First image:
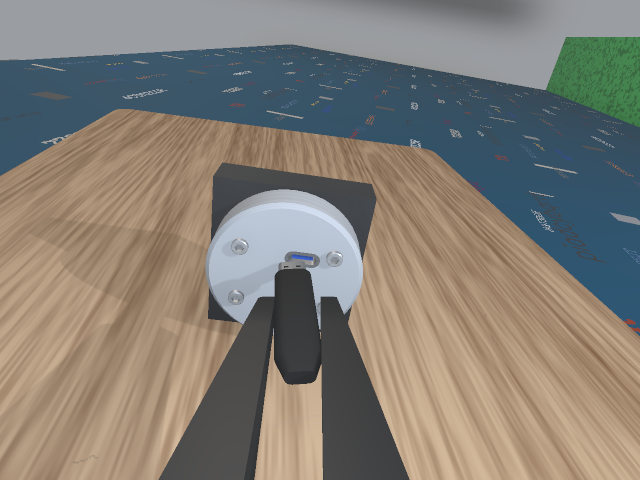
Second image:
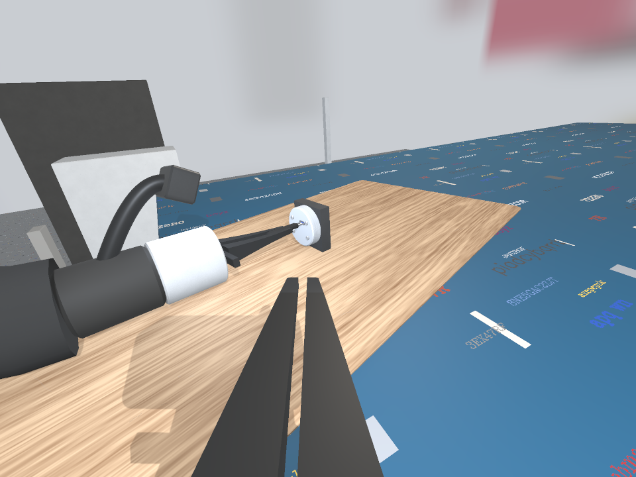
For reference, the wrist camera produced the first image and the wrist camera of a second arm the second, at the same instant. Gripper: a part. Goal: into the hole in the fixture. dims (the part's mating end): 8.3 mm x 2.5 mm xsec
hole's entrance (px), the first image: (302, 259)
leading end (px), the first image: (291, 264)
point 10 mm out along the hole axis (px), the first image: (301, 277)
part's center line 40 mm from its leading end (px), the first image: (298, 352)
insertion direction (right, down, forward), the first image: [-0.01, -0.46, 0.89]
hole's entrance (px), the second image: (302, 222)
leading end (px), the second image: (300, 223)
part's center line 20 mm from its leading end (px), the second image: (287, 228)
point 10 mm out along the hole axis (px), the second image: (295, 225)
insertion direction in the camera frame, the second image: [0.77, -0.31, 0.56]
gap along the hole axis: 0.5 mm
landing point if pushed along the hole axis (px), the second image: (300, 223)
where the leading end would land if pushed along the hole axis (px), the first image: (292, 263)
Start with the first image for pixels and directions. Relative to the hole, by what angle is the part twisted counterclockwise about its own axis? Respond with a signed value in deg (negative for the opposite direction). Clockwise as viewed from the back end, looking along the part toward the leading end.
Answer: 9
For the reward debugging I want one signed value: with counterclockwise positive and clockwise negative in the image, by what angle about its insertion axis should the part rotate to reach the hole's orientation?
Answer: -9°
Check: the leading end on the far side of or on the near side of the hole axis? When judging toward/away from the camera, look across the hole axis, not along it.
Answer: far side
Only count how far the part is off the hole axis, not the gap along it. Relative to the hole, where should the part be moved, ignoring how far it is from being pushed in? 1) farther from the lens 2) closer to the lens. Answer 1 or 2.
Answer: 2
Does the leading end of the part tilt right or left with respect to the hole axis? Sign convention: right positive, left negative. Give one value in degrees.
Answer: -5
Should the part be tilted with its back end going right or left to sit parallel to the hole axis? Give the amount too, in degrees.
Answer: left, 5 degrees
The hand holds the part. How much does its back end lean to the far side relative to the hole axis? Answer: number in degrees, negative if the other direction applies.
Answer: -2
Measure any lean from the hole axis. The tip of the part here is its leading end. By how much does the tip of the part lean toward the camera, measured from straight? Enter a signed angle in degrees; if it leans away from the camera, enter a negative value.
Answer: -2°
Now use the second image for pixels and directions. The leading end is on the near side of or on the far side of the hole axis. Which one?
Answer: far side
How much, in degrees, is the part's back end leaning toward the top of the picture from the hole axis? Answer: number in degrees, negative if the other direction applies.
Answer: 0
